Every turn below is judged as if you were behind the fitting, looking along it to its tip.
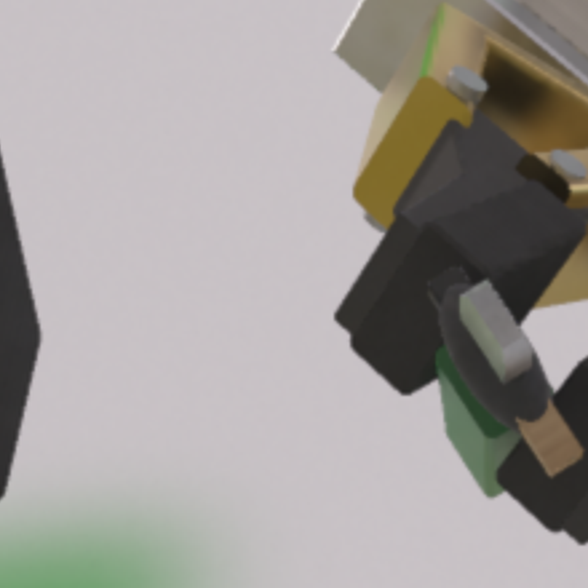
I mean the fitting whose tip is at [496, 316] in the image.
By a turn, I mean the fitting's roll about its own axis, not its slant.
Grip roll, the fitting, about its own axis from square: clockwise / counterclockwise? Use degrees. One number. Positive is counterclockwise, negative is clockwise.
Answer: 14
